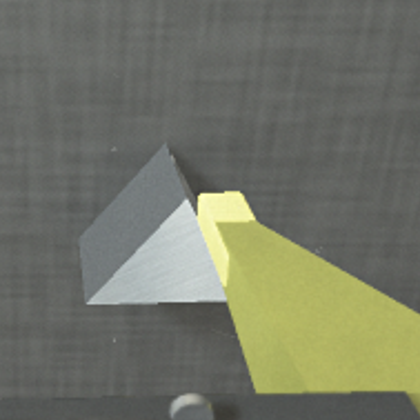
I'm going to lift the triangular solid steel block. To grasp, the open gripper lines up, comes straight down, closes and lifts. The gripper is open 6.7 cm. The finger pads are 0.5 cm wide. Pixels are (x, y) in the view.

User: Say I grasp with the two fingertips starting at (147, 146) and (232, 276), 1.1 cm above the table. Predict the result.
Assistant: It's held firmly, and lifts cleanly.
